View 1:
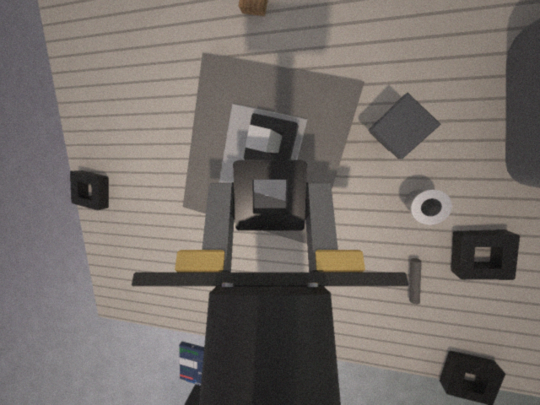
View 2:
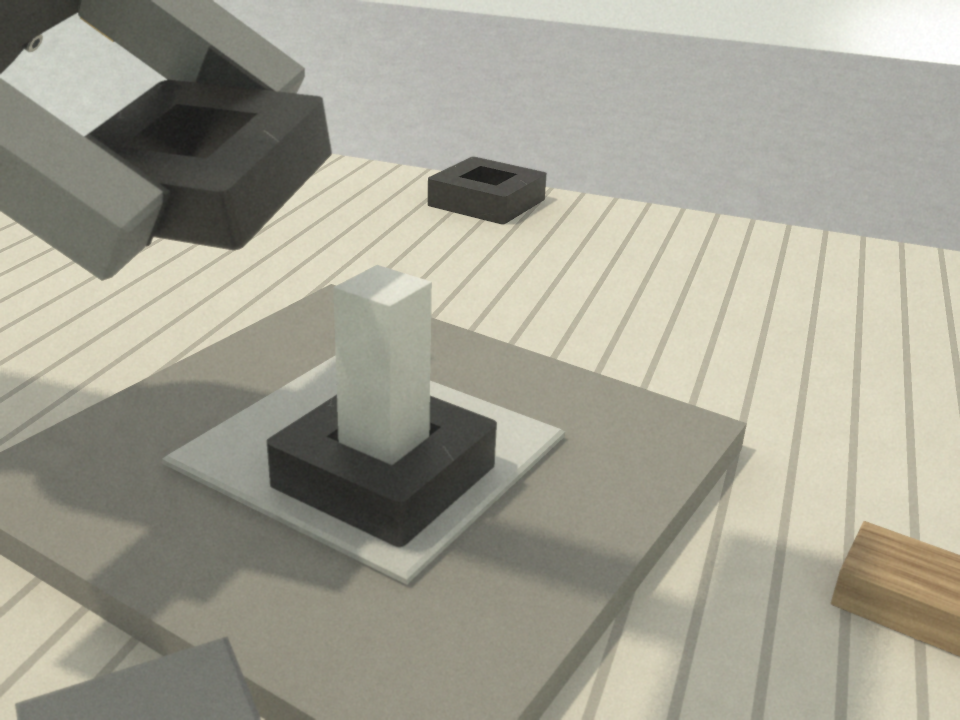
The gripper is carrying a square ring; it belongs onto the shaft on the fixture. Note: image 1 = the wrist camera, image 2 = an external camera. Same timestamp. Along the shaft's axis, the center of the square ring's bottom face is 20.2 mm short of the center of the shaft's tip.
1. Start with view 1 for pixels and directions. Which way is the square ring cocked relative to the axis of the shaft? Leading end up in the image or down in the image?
up
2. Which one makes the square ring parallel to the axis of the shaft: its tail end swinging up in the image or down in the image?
up
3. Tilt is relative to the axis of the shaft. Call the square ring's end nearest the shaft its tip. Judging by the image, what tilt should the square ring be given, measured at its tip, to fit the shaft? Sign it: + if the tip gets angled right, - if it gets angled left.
11.9°
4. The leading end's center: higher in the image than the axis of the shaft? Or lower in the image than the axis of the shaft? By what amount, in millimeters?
lower, 32.3 mm
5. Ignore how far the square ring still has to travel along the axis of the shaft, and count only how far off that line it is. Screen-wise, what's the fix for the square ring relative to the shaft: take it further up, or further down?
Take it further up on the screen.
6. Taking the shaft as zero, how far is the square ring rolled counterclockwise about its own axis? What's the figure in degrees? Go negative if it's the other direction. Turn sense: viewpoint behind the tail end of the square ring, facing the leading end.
12.9
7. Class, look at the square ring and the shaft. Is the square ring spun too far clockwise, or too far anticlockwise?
anticlockwise
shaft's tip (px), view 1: [257, 138]
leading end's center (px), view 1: [269, 192]
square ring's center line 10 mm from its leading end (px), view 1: [269, 196]
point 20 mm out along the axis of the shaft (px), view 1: [248, 135]
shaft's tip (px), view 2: [383, 284]
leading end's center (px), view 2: [205, 186]
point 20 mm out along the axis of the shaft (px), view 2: [382, 192]
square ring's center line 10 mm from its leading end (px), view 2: [193, 140]
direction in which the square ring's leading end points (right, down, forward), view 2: [0.06, 0.77, 0.64]
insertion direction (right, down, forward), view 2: [-0.04, 0.87, 0.49]
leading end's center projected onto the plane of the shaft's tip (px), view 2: [215, 280]
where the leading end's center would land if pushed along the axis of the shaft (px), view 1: [276, 187]
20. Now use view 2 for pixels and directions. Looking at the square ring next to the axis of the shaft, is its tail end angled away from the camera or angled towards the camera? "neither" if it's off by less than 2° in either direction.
towards
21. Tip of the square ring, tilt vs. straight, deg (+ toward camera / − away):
-9.5°
